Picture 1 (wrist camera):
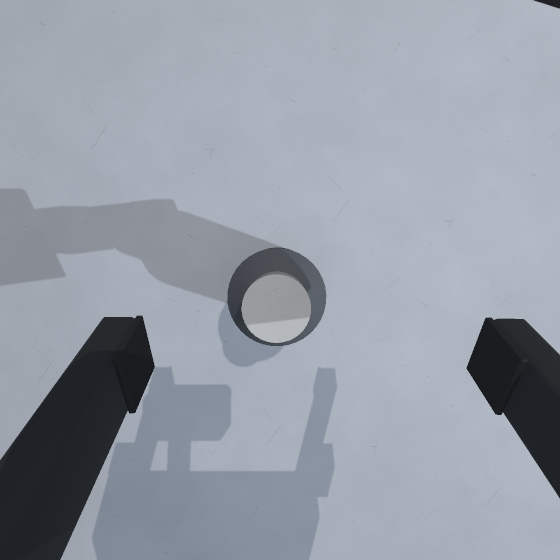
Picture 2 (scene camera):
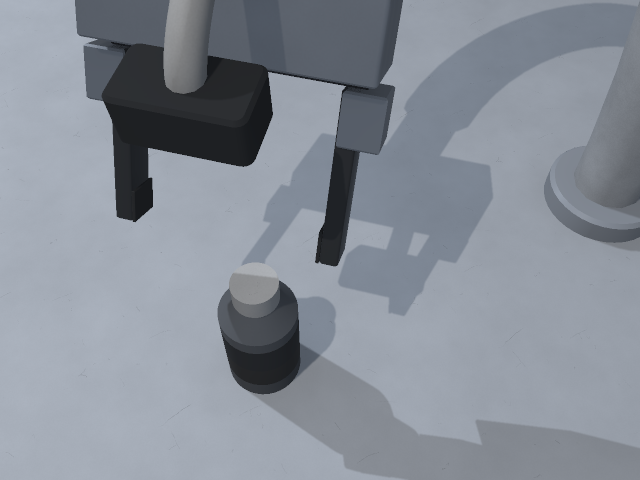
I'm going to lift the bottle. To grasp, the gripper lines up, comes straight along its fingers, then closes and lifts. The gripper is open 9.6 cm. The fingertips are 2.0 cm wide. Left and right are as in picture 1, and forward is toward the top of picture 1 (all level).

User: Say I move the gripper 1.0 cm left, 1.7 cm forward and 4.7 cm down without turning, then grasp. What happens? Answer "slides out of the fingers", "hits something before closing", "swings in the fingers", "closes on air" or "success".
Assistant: success
